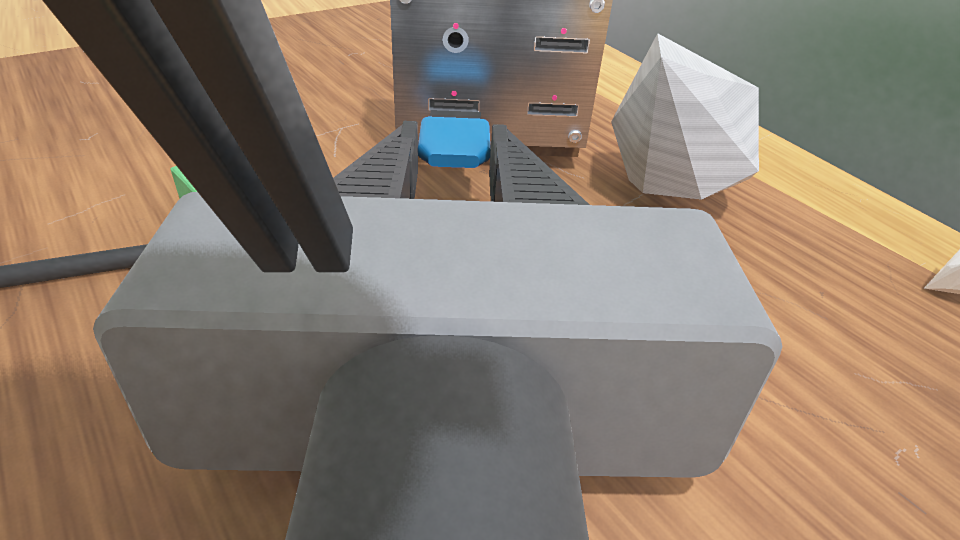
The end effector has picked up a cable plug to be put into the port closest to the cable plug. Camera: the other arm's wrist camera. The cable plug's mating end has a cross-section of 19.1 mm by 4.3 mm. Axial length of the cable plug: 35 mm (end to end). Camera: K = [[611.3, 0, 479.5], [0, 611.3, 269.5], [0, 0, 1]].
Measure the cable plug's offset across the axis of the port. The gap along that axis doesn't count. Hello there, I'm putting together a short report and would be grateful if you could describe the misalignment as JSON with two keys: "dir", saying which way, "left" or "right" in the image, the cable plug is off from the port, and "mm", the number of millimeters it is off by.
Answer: {"dir": "right", "mm": 0.8}
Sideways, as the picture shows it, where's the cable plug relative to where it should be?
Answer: Too far right
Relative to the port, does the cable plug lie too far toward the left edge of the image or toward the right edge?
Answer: It lies too far toward the right edge.
